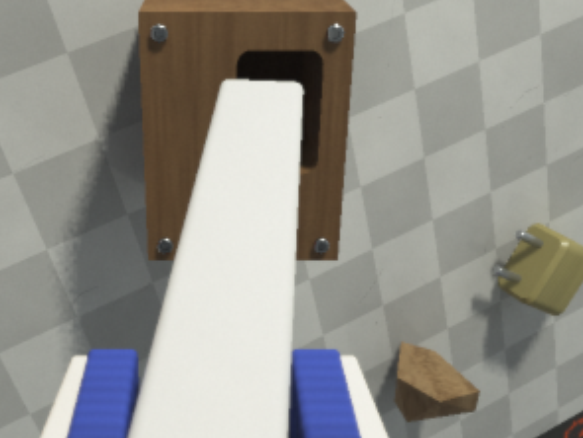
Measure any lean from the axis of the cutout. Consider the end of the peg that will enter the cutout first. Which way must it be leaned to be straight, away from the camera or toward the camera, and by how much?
Away from the camera, 7°

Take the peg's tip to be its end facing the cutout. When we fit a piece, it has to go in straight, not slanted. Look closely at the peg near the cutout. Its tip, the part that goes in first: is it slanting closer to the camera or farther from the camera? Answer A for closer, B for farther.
A

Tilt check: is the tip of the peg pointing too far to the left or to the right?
right

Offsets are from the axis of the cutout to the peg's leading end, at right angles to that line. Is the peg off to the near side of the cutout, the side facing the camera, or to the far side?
near

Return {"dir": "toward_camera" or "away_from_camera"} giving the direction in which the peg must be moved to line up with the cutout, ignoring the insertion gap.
{"dir": "away_from_camera"}

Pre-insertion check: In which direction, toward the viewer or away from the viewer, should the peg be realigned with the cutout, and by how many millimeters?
Away from the viewer, 2.7 mm

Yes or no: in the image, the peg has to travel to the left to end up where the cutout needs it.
No

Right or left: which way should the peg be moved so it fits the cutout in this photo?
right

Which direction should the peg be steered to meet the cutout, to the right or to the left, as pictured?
It should be steered to the right.
